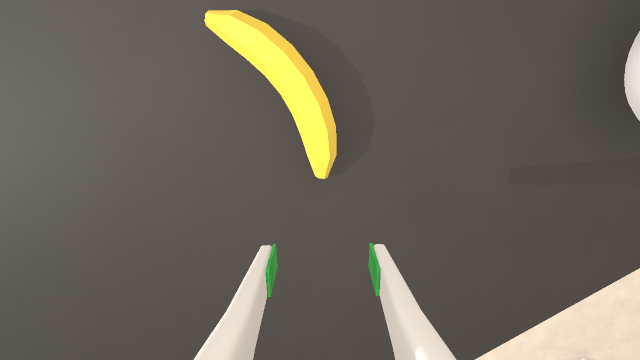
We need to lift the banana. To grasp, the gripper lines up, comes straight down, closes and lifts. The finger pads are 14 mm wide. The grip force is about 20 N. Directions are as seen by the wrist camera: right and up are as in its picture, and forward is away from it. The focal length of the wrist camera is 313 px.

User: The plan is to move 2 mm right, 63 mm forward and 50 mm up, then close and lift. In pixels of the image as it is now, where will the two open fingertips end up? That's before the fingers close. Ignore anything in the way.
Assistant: (291, 164) and (357, 163)

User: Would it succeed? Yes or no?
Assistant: No
